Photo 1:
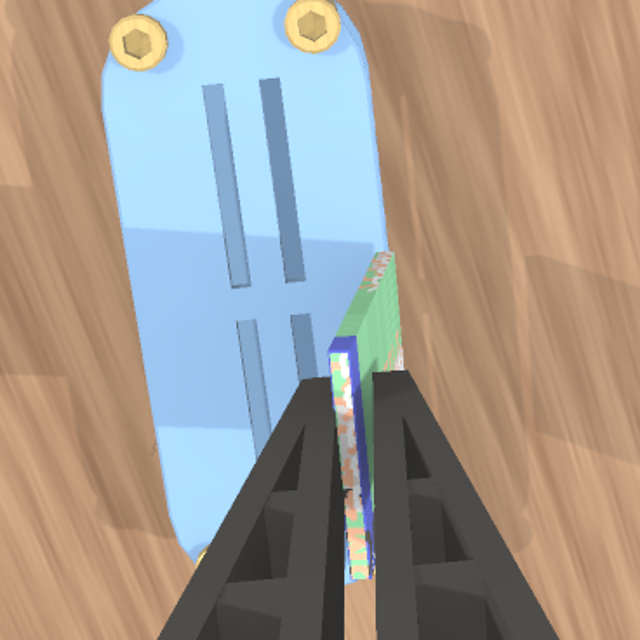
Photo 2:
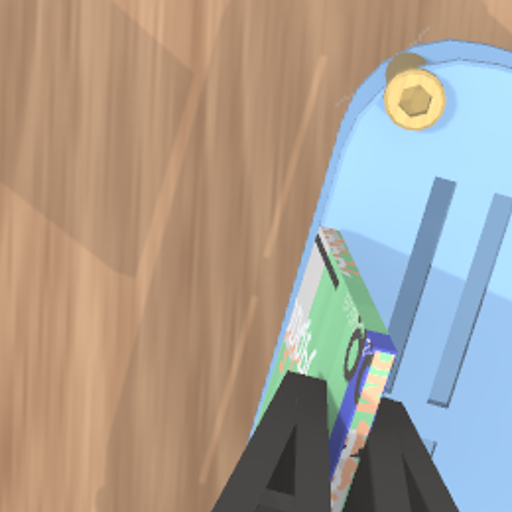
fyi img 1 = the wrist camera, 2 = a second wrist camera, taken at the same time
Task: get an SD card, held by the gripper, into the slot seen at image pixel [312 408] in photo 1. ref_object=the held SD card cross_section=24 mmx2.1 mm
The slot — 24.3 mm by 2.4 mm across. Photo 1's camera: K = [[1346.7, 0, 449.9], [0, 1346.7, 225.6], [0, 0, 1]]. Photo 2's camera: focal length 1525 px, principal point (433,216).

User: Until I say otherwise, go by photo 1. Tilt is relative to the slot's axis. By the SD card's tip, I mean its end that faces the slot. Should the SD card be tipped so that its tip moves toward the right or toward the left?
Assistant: Its tip should move toward the left.
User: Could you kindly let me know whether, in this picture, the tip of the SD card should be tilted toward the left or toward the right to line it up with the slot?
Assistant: The tip should be tilted toward the left.
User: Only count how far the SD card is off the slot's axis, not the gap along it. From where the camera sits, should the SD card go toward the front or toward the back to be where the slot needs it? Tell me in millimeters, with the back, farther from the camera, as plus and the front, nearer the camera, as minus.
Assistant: +8.7 mm
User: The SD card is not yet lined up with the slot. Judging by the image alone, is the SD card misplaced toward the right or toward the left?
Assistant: Toward the right
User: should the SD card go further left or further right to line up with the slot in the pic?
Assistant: further left
